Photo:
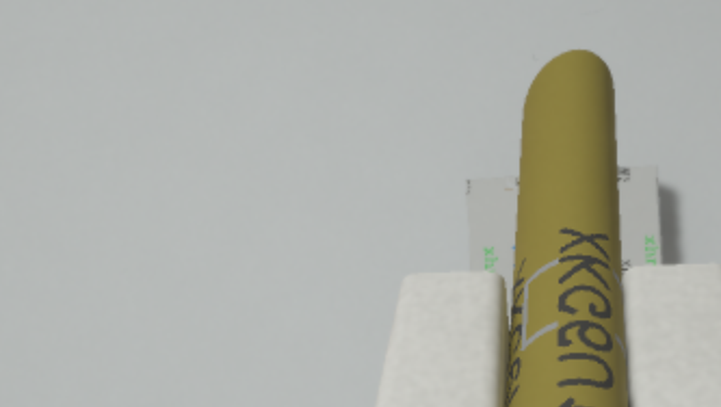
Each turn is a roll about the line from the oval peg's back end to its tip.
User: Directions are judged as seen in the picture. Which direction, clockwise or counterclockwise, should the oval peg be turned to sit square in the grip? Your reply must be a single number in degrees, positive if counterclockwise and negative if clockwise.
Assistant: +17
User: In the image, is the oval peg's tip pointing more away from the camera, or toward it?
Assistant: away
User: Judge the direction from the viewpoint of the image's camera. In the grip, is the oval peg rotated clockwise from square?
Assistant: yes
